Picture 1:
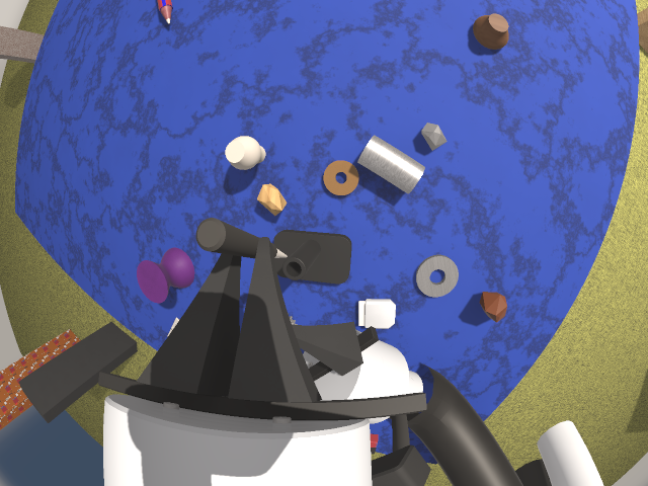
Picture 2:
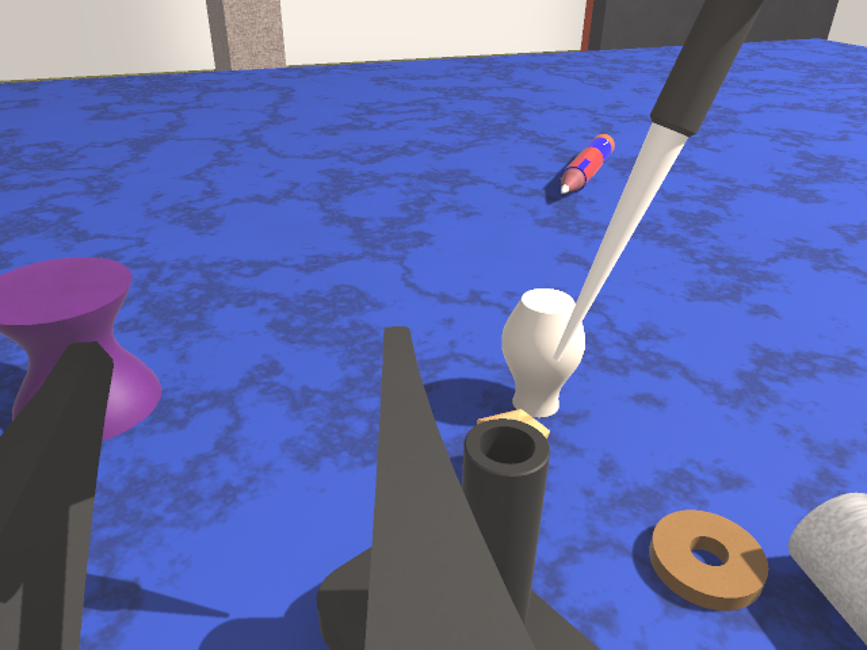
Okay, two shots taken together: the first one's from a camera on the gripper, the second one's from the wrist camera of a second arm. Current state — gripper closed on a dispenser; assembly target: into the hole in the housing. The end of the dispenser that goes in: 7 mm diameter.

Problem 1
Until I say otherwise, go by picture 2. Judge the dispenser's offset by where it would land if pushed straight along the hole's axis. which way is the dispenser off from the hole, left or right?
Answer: right
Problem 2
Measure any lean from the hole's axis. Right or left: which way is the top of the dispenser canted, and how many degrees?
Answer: Right, 17.9 degrees
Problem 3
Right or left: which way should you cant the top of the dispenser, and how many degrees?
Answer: Left, 17.9 degrees
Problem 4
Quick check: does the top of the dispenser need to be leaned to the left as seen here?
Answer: Yes.
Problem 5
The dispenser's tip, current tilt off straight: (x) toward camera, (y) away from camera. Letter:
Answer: x
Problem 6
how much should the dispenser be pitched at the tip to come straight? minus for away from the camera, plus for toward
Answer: -12.1°
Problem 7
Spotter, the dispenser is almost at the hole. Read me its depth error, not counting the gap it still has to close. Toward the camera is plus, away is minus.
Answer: -12.0 mm
